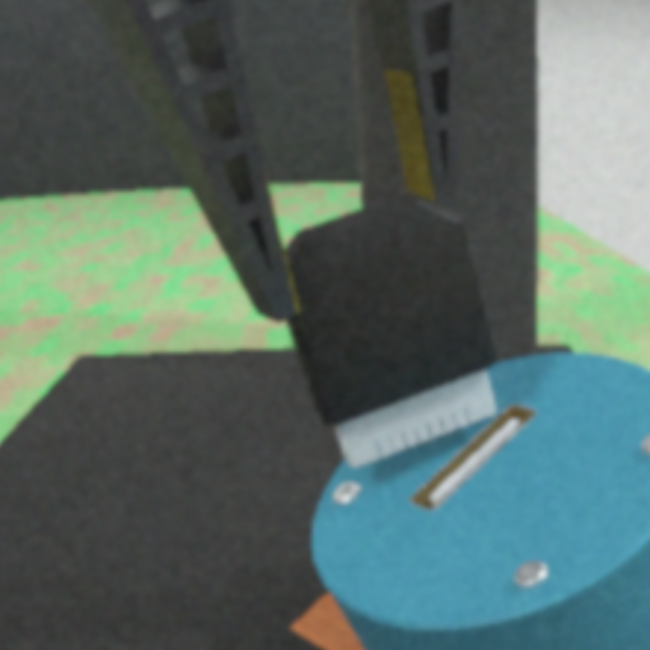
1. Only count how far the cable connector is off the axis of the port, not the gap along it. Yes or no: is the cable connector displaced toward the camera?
No
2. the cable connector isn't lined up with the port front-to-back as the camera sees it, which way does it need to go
forward, toward the camera
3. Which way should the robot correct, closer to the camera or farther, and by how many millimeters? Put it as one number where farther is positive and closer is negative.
-6.0 mm
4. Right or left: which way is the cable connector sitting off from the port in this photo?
left
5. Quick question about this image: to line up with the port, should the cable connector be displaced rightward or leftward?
It should be displaced rightward.
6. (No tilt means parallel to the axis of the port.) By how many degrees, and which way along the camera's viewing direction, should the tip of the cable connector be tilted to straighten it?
4° away from the camera
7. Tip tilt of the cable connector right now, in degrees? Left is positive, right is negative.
+8°
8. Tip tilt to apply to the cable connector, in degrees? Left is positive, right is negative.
-8°
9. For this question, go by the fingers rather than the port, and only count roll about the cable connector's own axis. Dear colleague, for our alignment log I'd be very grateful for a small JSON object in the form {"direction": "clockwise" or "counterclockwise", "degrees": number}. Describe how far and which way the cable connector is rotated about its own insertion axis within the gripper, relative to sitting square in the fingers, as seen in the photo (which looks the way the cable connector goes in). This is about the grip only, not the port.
{"direction": "clockwise", "degrees": 24}
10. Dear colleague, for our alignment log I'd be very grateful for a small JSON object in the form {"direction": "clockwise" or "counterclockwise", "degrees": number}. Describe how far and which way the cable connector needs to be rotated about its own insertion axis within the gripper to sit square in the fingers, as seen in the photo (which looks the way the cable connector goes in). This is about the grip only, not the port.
{"direction": "counterclockwise", "degrees": 24}
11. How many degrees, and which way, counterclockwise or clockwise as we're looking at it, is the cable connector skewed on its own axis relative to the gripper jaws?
24 degrees clockwise
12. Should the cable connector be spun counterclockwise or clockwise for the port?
Counterclockwise
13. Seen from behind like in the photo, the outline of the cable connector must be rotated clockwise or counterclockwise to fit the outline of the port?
counterclockwise
